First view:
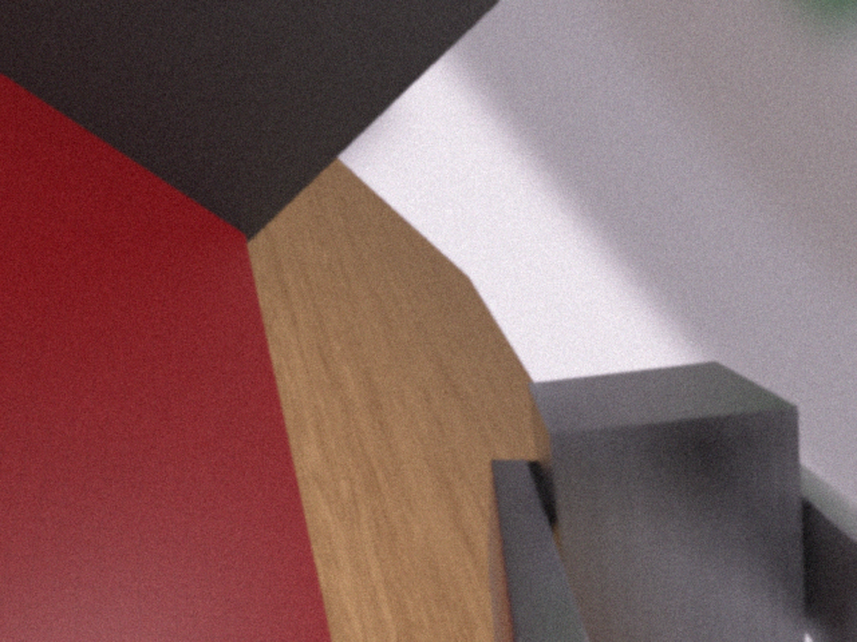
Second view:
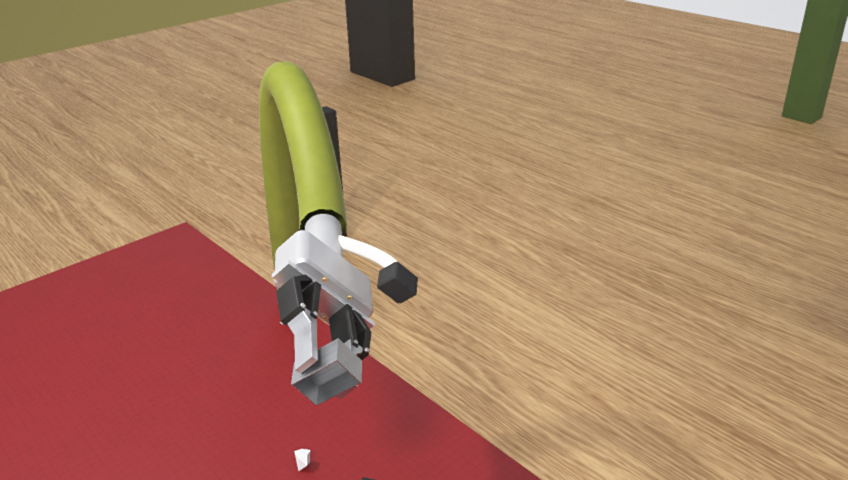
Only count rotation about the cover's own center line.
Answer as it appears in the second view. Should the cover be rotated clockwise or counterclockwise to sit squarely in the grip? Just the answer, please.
counterclockwise
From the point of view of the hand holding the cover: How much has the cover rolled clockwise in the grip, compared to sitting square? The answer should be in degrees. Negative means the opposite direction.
-7.8
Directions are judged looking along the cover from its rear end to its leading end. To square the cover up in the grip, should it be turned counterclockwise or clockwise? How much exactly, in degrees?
7.8° clockwise
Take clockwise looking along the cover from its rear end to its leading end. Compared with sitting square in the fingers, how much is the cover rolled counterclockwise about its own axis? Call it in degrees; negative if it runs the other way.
7.8
